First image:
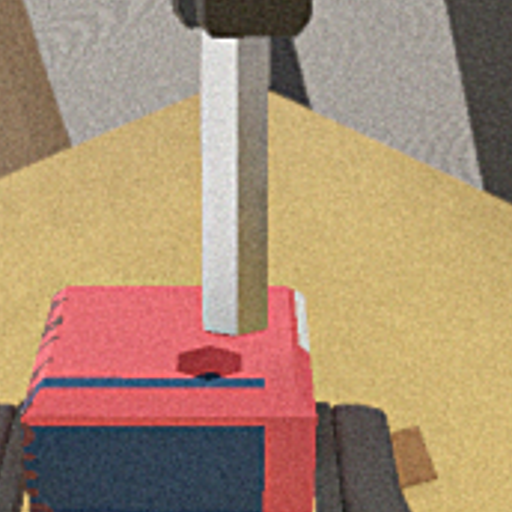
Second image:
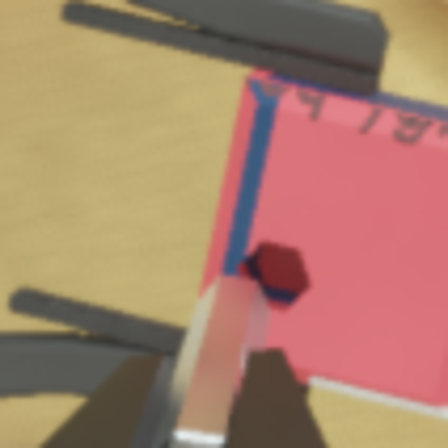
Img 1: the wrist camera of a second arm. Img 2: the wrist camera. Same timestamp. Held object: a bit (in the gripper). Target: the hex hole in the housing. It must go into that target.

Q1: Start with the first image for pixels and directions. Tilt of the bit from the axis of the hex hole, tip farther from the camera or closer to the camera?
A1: Closer
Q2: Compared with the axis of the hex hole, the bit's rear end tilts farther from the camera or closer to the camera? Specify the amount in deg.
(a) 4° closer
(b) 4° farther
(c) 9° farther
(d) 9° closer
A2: c
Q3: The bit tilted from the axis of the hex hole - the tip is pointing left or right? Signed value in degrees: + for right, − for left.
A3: 0
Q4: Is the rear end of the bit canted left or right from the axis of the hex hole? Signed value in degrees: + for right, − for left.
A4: 0
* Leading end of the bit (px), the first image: (234, 327)
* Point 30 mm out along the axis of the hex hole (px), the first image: (207, 114)
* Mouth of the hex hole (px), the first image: (209, 362)
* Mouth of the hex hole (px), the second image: (274, 276)
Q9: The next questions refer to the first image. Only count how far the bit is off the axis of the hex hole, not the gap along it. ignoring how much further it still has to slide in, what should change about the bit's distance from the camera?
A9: make it farther
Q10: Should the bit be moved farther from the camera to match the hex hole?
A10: Yes
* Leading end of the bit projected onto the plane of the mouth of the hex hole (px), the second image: (245, 294)
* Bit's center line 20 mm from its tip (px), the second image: (221, 358)
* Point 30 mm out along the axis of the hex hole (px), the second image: (216, 341)
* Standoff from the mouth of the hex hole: 6 mm
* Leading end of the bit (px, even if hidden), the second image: (234, 306)
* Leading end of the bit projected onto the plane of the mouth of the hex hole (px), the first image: (234, 374)
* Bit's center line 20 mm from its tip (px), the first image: (234, 151)
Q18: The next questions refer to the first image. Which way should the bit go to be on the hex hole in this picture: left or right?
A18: left
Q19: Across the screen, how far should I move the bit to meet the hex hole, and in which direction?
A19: 3 mm to the left
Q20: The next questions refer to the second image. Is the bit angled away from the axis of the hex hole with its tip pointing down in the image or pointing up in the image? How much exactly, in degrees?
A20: 2° up
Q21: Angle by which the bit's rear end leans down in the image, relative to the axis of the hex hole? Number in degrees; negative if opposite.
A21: 2
